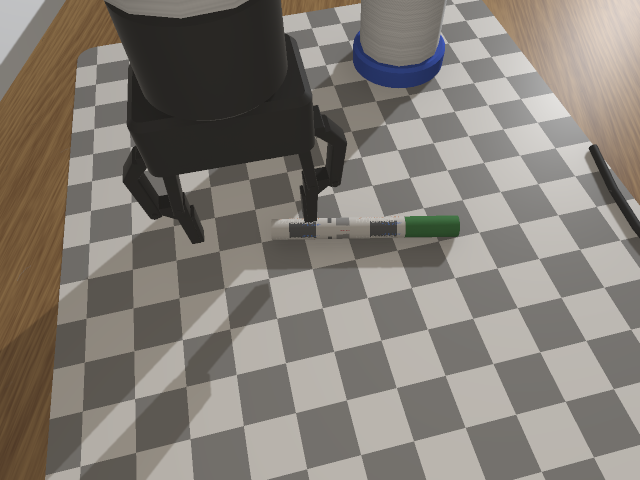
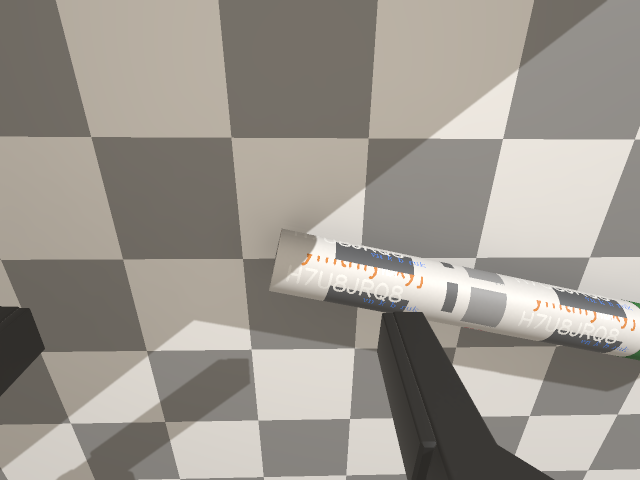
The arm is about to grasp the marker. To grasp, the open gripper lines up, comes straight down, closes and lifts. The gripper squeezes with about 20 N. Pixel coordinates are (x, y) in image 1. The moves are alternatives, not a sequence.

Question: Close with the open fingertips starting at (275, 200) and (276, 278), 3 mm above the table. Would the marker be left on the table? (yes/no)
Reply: no

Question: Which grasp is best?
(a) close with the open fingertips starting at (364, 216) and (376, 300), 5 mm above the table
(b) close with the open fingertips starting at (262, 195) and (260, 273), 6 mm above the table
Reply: (a)

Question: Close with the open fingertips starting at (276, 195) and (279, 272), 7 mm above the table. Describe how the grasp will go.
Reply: It's held firmly, and lifts cleanly.

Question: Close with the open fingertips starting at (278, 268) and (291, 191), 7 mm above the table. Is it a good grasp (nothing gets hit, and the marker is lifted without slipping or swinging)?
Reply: Yes

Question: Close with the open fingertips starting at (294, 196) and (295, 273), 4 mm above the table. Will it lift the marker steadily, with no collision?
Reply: Yes

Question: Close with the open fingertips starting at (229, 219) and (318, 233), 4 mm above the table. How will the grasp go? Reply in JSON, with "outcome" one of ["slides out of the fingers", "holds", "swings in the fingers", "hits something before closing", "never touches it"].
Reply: {"outcome": "hits something before closing"}

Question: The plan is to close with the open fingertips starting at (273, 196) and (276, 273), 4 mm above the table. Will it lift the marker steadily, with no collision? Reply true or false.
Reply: true
